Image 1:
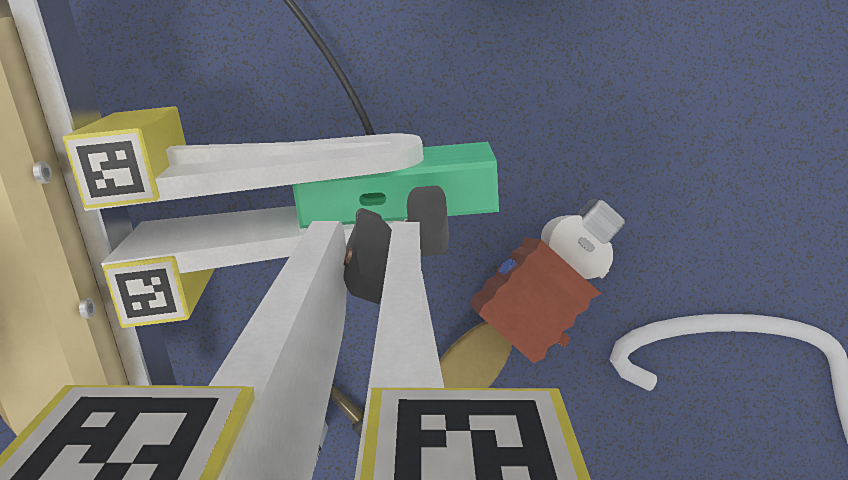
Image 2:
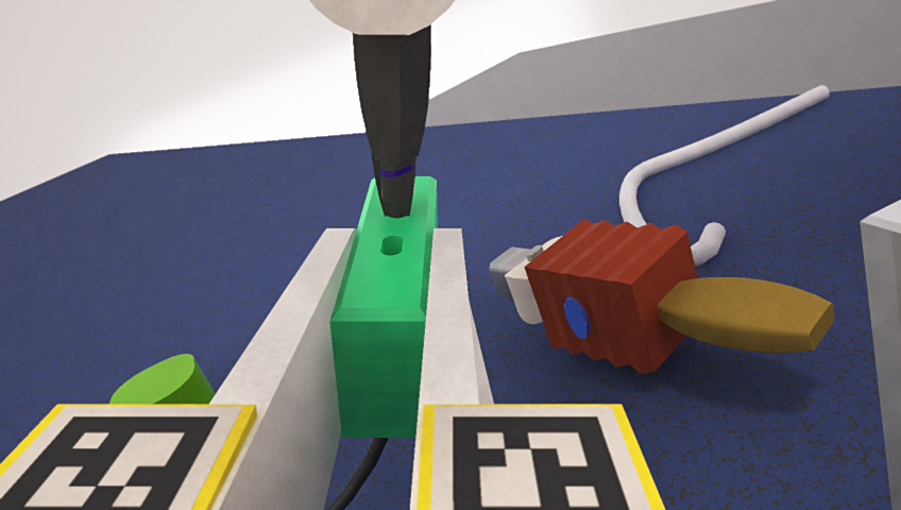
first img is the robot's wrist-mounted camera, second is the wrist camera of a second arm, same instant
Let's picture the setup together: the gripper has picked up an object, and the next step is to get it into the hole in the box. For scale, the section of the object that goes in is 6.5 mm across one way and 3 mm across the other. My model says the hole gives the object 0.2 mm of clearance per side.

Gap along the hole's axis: 8.7 mm
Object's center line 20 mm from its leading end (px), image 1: (369, 248)
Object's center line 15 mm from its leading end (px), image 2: (394, 97)
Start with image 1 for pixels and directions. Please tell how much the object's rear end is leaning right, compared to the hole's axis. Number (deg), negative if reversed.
5
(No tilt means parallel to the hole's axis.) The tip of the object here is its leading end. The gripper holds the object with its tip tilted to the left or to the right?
The tip is tilted to the left.
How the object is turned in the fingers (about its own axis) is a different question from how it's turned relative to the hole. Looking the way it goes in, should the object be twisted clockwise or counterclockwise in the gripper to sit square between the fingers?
It should be twisted counterclockwise in the gripper.
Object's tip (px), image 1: (369, 216)
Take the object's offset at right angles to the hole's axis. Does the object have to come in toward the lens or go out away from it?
in
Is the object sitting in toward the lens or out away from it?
out
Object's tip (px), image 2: (398, 196)
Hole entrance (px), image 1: (372, 199)
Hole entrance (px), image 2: (391, 245)
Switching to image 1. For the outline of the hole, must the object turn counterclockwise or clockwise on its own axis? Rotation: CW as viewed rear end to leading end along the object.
Counterclockwise
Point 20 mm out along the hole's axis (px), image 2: (386, 123)
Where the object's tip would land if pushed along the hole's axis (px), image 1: (371, 204)
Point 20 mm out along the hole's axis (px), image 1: (365, 227)
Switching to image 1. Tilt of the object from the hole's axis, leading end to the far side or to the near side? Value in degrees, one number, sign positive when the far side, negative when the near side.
2
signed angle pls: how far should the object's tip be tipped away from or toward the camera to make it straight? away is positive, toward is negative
-2°
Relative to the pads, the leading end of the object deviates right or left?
Left
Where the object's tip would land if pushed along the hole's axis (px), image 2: (400, 246)
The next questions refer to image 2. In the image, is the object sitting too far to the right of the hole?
Yes
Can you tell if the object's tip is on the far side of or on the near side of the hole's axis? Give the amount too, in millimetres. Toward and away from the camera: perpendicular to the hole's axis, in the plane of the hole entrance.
0.5 mm to the near side
